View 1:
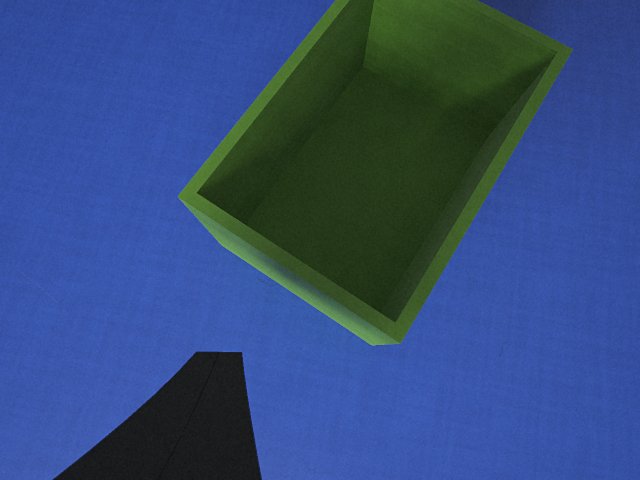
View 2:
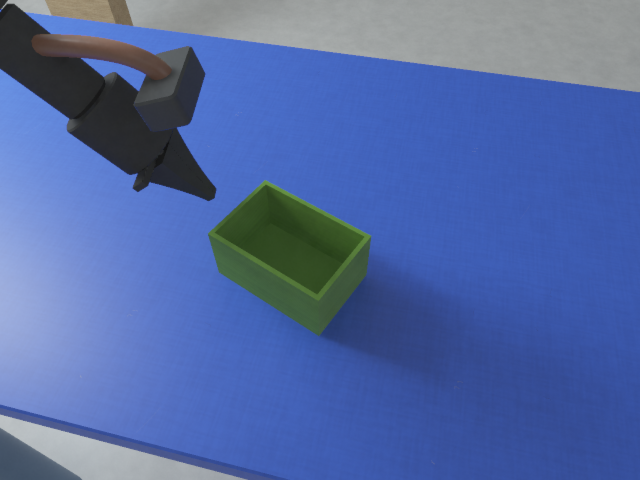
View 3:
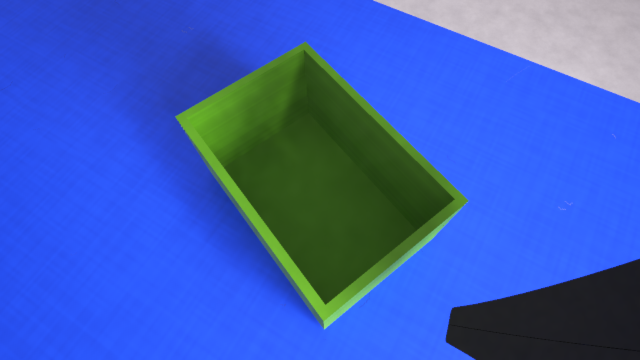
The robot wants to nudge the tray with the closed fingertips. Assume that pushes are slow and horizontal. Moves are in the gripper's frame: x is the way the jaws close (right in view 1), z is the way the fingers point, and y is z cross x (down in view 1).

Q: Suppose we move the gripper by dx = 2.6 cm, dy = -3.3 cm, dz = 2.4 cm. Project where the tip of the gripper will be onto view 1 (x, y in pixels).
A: [314, 222]

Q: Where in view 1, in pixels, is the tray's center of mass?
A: [372, 166]

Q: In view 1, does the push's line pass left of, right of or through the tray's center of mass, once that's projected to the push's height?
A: Through it

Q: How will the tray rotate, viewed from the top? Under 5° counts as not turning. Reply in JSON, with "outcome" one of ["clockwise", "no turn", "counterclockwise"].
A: {"outcome": "no turn"}

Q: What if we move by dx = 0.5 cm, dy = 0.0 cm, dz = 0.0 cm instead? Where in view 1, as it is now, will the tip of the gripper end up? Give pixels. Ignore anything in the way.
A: [240, 359]

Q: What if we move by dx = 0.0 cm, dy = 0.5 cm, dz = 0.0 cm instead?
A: [222, 375]

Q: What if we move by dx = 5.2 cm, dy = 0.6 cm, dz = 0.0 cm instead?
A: [402, 378]

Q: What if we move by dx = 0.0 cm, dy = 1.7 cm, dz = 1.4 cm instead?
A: [234, 375]
